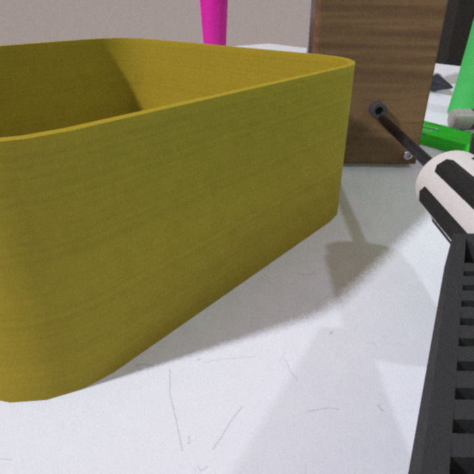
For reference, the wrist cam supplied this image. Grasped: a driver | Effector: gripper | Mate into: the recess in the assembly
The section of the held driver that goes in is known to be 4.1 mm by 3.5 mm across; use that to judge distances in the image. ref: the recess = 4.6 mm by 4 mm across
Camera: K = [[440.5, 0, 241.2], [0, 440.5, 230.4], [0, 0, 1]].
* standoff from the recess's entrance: 7.2 mm
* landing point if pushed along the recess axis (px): (378, 114)
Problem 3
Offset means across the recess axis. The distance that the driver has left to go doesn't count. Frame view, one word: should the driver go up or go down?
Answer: up
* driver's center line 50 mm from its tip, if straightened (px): (415, 151)
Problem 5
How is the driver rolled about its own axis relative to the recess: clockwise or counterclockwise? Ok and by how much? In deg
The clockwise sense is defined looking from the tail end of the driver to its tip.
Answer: Unclear from this view: probably between 14 degrees clockwise and 14 degrees counterclockwise. I'd look again from closer, or from another side.
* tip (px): (381, 118)
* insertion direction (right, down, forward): [0.02, -0.47, 0.88]
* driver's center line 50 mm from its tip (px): (415, 150)
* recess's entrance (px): (379, 111)
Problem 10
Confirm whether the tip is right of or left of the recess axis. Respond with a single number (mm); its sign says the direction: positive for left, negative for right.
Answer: 0.3
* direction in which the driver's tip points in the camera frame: [0.02, -0.47, 0.88]
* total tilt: 0 degrees
